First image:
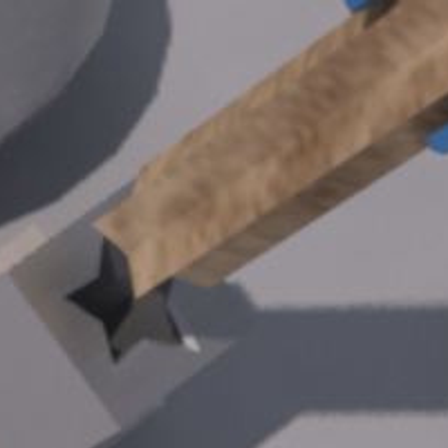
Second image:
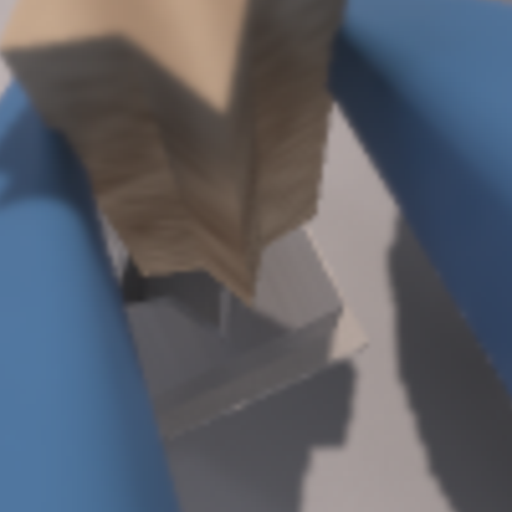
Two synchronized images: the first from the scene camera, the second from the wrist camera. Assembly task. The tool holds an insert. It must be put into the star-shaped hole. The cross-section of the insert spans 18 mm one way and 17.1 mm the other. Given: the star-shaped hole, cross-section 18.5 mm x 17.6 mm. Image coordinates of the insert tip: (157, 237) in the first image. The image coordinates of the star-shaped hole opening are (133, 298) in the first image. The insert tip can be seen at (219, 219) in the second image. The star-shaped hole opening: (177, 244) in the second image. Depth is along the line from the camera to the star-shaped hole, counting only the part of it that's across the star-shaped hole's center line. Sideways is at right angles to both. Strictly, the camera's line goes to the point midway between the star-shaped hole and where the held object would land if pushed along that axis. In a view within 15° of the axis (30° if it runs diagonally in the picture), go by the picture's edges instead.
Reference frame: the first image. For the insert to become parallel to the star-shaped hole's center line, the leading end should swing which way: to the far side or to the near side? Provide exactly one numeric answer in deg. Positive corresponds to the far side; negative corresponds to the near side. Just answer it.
0
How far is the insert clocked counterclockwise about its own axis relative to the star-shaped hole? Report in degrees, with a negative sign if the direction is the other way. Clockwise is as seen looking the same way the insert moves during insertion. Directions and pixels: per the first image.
-7
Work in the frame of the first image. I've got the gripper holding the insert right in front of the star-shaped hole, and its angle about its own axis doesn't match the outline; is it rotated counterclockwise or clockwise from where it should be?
It's rotated 7° clockwise from where it should be.
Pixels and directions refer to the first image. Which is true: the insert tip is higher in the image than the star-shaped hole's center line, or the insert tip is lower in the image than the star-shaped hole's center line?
Higher
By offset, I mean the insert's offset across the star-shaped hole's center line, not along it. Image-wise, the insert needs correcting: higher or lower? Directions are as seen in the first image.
Lower
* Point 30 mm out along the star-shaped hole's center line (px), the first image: (243, 225)
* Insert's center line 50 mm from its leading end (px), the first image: (355, 102)
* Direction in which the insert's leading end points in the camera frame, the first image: [-0.31, 0.22, 0.92]
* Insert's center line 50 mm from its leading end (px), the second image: (198, 125)
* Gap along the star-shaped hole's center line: 11.6 mm
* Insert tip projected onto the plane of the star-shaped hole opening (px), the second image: (222, 234)
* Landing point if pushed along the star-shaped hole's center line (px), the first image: (116, 265)
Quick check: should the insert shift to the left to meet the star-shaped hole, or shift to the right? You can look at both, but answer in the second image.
It should shift to the left.
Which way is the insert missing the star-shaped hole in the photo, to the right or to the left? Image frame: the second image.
It's missing it to the right.
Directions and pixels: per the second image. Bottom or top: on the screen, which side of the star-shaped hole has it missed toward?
top
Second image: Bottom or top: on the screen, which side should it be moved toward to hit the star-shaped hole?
bottom
